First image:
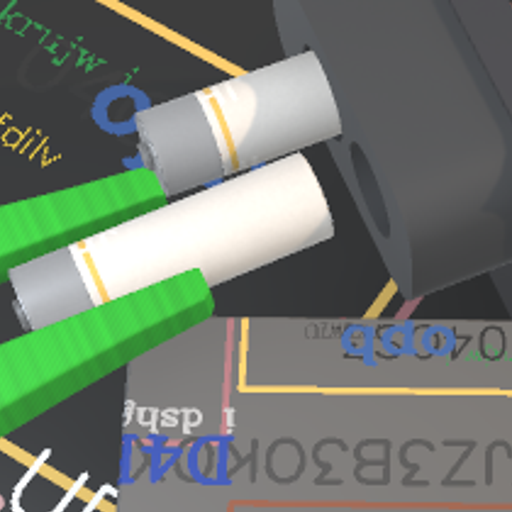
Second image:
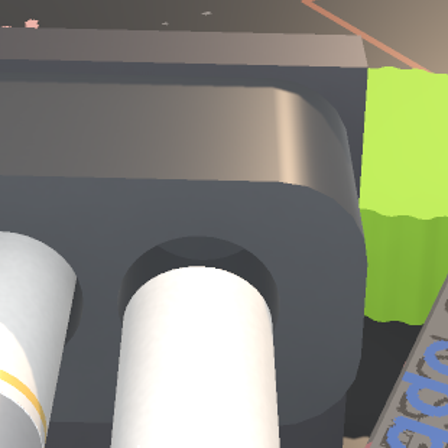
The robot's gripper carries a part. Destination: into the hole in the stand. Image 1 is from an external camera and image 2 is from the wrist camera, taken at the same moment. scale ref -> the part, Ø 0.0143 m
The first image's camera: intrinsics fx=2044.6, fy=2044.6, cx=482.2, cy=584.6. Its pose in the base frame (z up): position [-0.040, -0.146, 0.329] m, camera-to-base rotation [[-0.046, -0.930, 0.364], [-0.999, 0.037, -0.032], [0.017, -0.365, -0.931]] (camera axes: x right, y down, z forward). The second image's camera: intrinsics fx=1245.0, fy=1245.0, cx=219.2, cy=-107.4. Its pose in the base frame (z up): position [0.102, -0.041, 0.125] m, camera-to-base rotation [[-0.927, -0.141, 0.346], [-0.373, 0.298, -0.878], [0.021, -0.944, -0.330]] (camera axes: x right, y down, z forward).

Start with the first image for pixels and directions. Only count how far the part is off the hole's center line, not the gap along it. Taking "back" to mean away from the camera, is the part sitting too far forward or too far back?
too far forward
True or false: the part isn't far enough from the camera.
True
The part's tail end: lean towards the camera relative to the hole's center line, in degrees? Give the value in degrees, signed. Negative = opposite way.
-2
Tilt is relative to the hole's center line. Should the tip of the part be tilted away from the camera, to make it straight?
Yes
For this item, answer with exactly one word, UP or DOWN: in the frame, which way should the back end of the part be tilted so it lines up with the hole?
UP
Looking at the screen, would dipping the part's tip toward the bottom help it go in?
Yes
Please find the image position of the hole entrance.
[370, 190]
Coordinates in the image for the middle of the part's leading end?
[317, 193]
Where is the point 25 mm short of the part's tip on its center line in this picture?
[173, 252]
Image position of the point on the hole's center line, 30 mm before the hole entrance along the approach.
[198, 254]
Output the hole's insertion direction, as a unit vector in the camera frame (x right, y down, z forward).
[0.91, -0.37, 0.16]
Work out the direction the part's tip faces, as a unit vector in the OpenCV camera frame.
[0.91, -0.40, 0.13]
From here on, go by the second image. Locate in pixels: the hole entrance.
[198, 305]
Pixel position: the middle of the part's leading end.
[197, 324]
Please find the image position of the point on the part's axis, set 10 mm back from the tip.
[196, 403]
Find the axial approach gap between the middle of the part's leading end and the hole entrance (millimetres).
9.0
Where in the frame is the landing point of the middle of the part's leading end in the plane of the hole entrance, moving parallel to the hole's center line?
[199, 267]
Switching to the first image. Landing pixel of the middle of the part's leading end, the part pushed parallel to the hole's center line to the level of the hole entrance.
[369, 174]
